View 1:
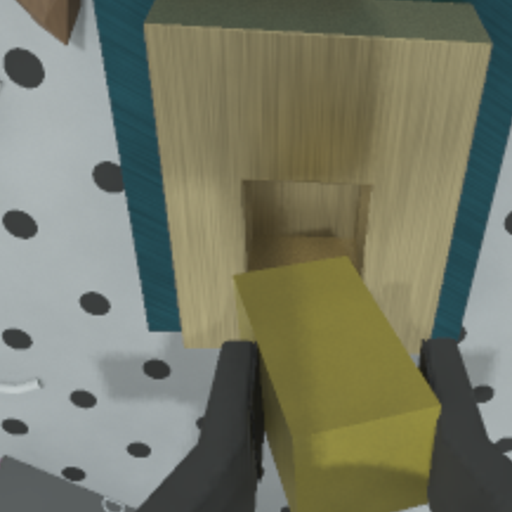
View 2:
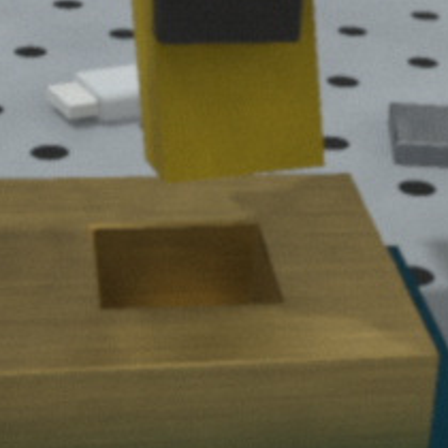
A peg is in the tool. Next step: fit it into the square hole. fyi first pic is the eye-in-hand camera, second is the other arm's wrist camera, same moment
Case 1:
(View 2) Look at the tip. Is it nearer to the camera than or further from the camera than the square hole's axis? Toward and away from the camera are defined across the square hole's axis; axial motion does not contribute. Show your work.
View 2: tip at (231, 163), square hole at (182, 261)
View 1: tip at (293, 313), square hole at (305, 239)
Let g be the gap along the axis, d the offset away from view 2's camera, and s the offset to the right in view 2
s ≈ 8.1 mm
In view 2 it looks 18.1 mm out along the axis: 0.88 g + 0.47 d - 0.01 s = 18.1
In view 1 it looks -2.9 mm across the axis (right is positive): 0.99 d - 0.16 s = -2.9
Solving: g = 21.5 mm, d = -1.6 mm
Answer: Nearer

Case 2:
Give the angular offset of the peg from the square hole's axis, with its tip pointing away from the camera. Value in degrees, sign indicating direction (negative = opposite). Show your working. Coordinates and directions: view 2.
If it were straight, the peg would be seen about 66° from end-on
It's seen about 81° from end-on
Its rear end leans 81 - 66 = 15° further from the camera, so its tip points nearer to the camera
Answer: -15

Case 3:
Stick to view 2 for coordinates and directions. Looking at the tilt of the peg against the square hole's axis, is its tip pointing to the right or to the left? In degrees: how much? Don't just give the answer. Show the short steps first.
Tip at (231, 163)
20 mm back along its center line: (223, 53)
If it were straight, that would be at (237, 59)
The difference has a component of 13.9 px to the left
At about 5.66 px/mm, that's 13.9 / 5.66 = 2.5 mm
Its rear end leans asin(2.5 / 20) = 7° that way, so its tip points to the right
Answer: Right, 7°

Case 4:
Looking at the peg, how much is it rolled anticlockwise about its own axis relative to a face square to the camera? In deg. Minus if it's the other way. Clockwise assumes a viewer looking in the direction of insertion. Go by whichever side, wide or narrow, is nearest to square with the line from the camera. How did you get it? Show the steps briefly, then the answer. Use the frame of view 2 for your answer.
Across its tip, its midline runs from (154, 171) to (306, 155)
Square to the camera, that would run from (154, 169) to (308, 157)
So it's rolled about 10° anticlockwise
Answer: 10

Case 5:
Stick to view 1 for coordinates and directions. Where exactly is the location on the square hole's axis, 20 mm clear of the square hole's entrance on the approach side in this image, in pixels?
(305, 285)

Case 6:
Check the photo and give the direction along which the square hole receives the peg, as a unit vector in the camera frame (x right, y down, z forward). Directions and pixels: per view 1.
[-0.03, -0.70, 0.71]

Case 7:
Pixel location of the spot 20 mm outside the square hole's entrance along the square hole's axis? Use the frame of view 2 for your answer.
(186, 164)

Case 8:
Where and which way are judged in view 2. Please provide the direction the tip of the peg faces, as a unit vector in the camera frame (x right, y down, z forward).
[0.06, 0.99, 0.15]

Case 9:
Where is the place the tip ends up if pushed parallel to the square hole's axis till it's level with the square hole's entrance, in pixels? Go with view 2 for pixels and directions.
(226, 267)

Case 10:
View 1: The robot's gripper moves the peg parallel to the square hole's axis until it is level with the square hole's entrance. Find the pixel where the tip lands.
(294, 263)

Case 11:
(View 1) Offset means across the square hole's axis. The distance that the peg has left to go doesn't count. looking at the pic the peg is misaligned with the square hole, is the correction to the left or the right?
to the right

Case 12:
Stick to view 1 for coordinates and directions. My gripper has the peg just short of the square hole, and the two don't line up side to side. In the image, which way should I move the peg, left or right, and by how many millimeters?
Right, 2.8 mm
